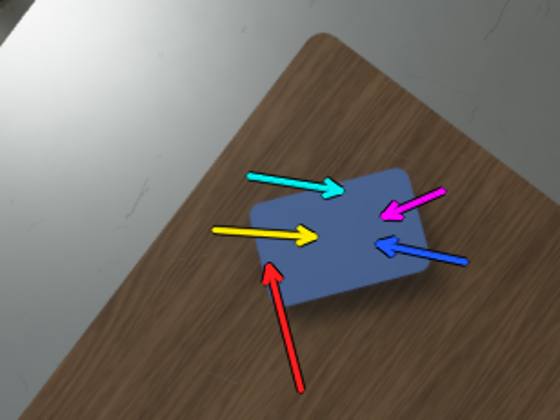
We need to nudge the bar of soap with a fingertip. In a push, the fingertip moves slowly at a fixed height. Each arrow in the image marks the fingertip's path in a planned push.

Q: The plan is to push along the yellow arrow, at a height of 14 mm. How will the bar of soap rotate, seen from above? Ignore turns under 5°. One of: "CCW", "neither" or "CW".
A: neither
